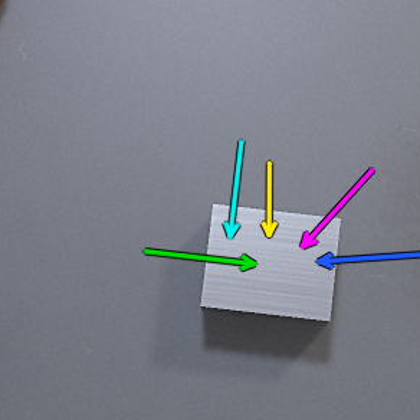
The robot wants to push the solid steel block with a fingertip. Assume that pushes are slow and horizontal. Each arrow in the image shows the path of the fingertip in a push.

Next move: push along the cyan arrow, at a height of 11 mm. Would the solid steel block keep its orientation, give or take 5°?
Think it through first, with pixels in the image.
The push goes from [241, 142] to [230, 235].
In the image, it goes mostly down.
The center of mass is at [270, 266].
The push's line passes left of the center of mass.
Pushing down, left of the center of mass, turns it counterclockwise.
Answer: No.
